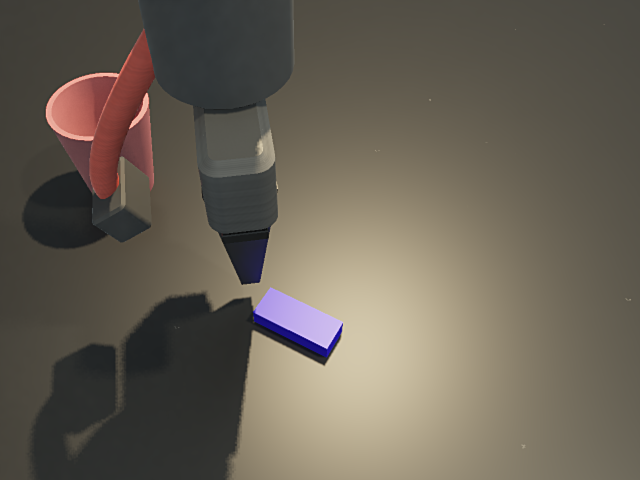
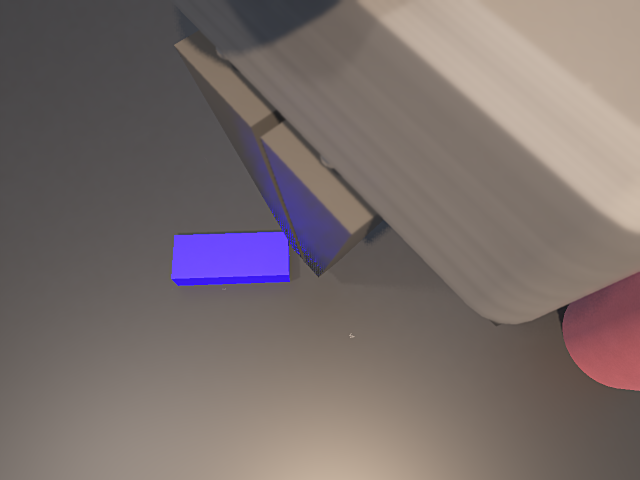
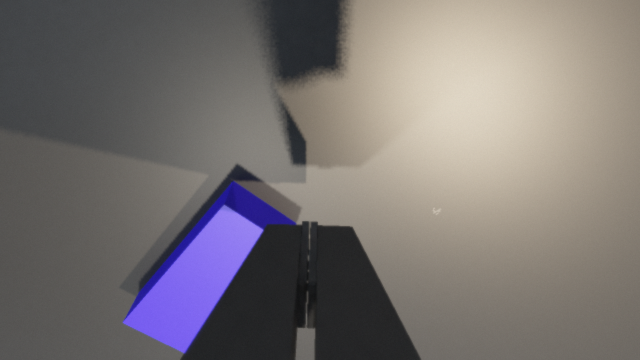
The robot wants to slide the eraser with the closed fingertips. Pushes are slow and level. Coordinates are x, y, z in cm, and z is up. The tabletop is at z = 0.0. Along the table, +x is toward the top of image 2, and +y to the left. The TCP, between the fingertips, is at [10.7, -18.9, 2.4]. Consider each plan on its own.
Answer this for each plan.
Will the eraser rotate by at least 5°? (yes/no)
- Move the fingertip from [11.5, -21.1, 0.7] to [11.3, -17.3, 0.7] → no
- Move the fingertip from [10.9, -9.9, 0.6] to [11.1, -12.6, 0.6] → no
